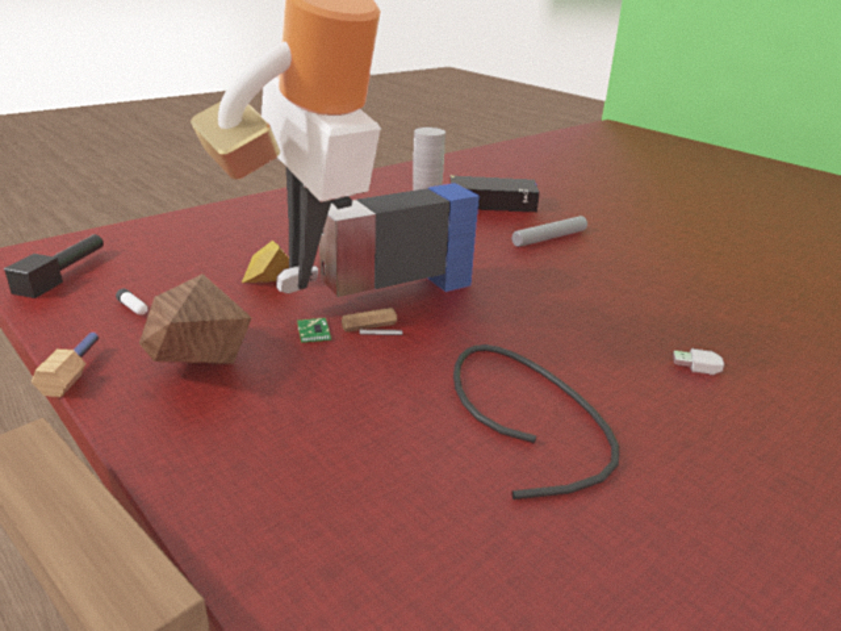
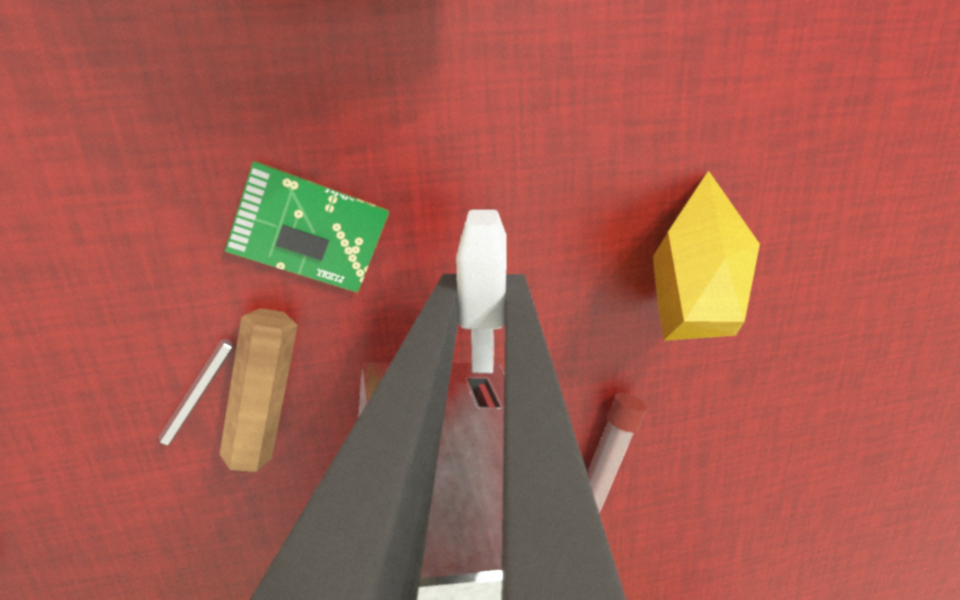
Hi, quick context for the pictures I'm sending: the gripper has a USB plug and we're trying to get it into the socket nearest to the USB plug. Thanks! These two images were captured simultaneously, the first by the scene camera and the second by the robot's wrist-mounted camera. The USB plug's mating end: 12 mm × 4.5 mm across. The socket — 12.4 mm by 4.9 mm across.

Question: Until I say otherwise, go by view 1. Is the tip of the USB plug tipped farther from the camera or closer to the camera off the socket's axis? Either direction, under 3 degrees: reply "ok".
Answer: farther
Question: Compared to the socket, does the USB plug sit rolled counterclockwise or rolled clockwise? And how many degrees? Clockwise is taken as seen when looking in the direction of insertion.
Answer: clockwise, 16 degrees
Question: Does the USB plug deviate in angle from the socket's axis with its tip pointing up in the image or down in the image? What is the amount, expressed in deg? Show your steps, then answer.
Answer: Tip at [316, 273]
30 mm back along its center line: [282, 282]
If it were straight, that would be at [280, 280]
The difference has a component of 2.5 px down in the image
At about 1.29 px/mm, that's 2.5 / 1.29 = 1.9 mm
Its rear end leans asin(1.9 / 30) = 4° that way, so its tip points up in the image
=> up, 4 degrees
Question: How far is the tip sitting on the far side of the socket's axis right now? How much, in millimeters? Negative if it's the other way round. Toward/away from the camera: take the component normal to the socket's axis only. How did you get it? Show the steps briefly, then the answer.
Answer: View 1: tip at [316, 273], socket at [323, 268]
View 2: tip at [483, 359], socket at [483, 392]
Let g be the gap along the axis, d the offset away from view 1's camera, and s the offset downward in view 1
s ≈ 3.1 mm
In view 1 it looks 6.6 mm out along the axis: 0.94 g + 0.35 d = 6.6
In view 2 it looks -1.1 mm across the axis (right is positive): 0.7 d - 0.72 s = -1.1
Solving: g = 6.4 mm, d = 1.6 mm
=> +1.6
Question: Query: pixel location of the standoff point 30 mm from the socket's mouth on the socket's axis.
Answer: [288, 275]
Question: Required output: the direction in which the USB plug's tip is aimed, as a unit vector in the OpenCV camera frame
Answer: [0.77, -0.28, 0.57]
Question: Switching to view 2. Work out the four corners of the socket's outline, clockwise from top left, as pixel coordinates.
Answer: [466, 378], [487, 378], [501, 407], [479, 407]
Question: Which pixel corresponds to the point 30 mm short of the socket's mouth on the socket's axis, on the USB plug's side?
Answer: [503, 266]
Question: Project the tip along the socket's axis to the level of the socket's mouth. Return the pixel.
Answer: [479, 384]
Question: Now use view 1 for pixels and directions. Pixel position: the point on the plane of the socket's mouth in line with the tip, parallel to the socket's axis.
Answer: [323, 272]
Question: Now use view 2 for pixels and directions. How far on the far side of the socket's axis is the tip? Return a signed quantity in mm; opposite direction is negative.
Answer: +3.3
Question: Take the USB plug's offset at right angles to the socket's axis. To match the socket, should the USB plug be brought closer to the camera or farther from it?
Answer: Closer
